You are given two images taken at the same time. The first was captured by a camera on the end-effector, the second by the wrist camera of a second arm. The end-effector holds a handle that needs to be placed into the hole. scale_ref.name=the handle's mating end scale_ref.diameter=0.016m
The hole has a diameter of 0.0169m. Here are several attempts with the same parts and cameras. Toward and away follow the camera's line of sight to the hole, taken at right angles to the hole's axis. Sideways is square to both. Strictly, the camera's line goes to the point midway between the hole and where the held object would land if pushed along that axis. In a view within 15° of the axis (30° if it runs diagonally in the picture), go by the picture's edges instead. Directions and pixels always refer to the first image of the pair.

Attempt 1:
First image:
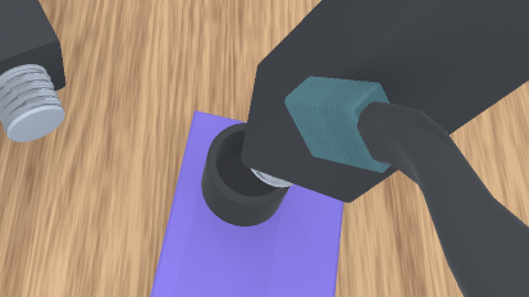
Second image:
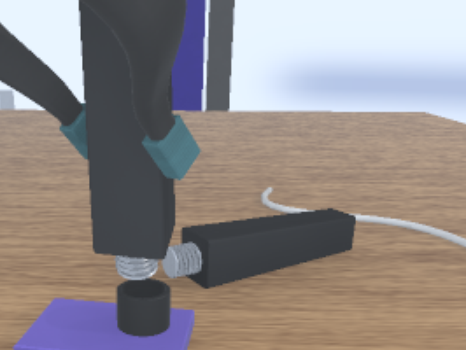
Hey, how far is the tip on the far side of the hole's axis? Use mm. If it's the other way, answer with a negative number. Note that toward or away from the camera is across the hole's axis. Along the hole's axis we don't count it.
-1
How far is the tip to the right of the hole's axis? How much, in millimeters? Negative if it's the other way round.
4
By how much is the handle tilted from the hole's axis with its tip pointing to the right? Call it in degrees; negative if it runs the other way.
-14
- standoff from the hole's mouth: 10 mm

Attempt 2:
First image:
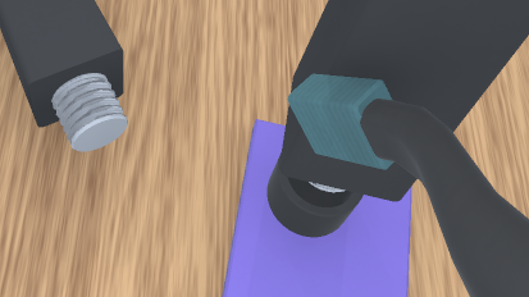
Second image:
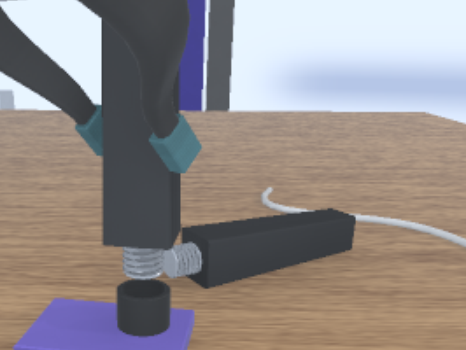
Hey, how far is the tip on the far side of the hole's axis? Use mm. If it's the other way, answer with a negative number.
0
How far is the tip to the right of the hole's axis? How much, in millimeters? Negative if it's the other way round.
0
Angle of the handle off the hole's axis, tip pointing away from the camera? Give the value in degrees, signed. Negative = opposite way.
0
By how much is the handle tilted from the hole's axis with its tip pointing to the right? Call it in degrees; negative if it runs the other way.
0
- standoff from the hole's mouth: 7 mm
